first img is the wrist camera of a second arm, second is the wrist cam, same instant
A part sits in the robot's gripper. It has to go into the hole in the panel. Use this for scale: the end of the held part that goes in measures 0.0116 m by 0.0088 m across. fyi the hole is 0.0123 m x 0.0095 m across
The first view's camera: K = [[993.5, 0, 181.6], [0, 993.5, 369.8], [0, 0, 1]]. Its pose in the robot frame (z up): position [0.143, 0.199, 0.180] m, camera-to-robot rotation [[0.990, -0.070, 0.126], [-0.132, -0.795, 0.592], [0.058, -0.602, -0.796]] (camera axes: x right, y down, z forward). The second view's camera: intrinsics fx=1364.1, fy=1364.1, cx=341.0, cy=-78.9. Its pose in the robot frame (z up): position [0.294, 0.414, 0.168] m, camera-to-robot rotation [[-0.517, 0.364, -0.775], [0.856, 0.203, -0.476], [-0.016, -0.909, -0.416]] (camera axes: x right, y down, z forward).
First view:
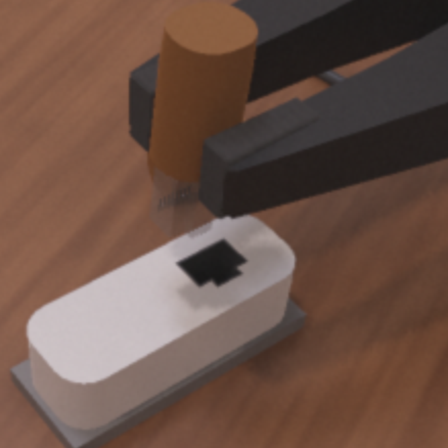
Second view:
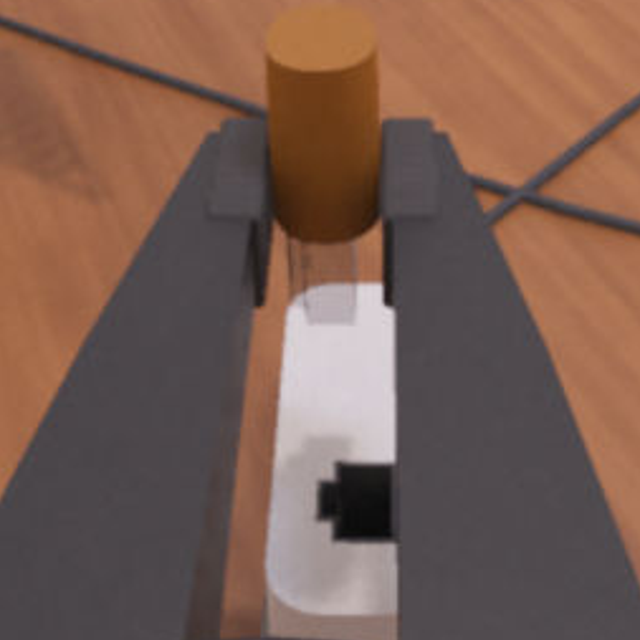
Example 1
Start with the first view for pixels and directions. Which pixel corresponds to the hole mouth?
[211, 262]
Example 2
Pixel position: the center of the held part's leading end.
[183, 217]
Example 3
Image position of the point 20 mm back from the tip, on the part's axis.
[195, 134]
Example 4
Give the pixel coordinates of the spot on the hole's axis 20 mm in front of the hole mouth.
[219, 194]
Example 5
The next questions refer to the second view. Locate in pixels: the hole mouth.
[365, 501]
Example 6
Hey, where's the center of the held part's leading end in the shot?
[332, 295]
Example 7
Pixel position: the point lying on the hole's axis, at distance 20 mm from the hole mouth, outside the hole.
[363, 386]
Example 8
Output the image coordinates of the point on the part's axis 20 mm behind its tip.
[327, 177]
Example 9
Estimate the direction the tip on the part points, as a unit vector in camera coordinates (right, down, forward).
[0.03, 0.89, 0.46]
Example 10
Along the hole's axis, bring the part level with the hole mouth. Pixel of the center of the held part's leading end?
[335, 428]
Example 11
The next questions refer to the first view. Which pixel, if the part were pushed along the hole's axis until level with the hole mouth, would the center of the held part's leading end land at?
[176, 299]
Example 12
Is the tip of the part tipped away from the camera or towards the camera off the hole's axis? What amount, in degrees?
1° towards
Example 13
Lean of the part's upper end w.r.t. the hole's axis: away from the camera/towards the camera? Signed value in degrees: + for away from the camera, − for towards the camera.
+1
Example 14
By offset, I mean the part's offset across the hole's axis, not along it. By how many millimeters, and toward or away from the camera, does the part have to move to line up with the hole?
12 mm away from the camera.
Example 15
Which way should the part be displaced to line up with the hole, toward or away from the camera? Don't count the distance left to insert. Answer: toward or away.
away
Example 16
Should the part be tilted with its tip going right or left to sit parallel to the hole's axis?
Right
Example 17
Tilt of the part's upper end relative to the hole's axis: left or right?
Right
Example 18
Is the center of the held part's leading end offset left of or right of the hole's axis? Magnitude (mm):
7 mm left
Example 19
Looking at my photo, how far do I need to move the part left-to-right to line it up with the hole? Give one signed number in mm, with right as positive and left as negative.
+7 mm
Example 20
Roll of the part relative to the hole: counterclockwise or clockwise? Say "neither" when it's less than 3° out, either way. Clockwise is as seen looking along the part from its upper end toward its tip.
neither
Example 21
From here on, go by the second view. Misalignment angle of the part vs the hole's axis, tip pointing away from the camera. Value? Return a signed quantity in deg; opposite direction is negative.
+3
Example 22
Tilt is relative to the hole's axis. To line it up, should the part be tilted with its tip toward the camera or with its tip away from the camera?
Tilt it 3° with its tip toward the camera.
